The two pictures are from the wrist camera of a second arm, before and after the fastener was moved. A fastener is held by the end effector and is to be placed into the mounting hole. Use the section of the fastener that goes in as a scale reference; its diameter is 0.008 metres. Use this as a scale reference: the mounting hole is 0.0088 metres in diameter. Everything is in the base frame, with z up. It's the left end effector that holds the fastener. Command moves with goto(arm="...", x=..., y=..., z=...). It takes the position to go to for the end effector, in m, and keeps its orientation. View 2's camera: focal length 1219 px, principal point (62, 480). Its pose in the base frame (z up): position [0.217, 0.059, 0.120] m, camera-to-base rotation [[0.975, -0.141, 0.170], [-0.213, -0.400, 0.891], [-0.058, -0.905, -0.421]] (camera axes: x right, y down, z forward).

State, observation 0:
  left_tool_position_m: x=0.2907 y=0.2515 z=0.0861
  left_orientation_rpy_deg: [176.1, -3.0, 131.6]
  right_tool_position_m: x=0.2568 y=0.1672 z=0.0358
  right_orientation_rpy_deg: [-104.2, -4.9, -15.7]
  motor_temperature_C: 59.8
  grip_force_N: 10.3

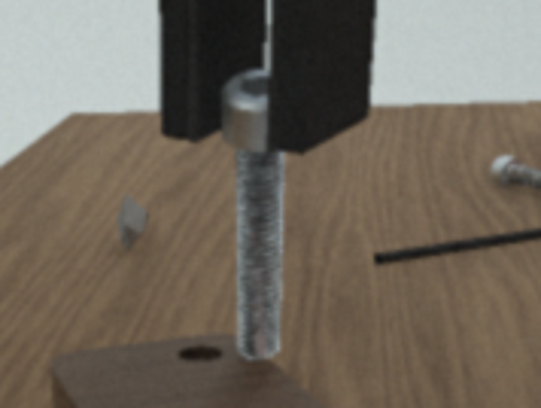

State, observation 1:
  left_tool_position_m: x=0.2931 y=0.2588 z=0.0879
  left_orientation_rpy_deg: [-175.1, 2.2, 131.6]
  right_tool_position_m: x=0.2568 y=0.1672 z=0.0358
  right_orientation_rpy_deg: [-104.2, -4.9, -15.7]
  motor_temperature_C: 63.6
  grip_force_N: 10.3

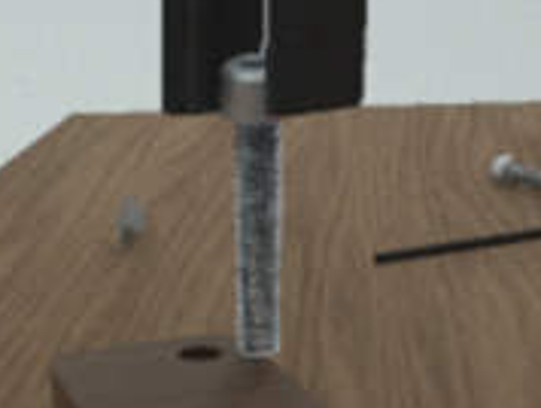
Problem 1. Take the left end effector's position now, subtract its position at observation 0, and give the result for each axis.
x=0.0024 y=0.0073 z=0.0018
